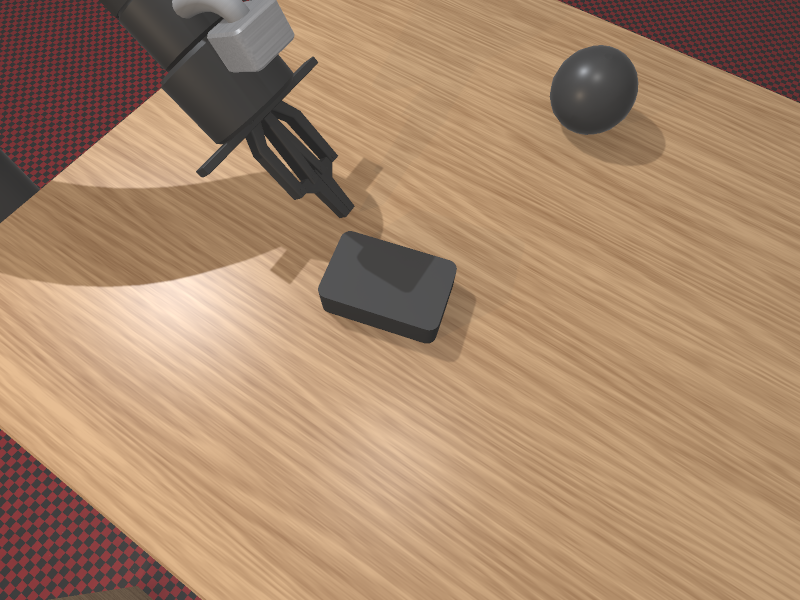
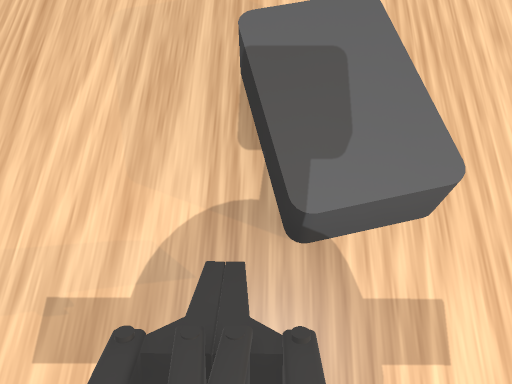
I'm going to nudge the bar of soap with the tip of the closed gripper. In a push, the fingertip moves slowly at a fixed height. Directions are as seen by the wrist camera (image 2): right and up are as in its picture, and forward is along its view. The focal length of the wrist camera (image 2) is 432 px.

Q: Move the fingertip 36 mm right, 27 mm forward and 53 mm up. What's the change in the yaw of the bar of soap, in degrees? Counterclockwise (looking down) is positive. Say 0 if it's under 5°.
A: 14

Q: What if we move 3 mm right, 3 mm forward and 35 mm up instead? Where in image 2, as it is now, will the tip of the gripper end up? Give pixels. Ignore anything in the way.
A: (234, 166)

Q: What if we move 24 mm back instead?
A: (219, 293)
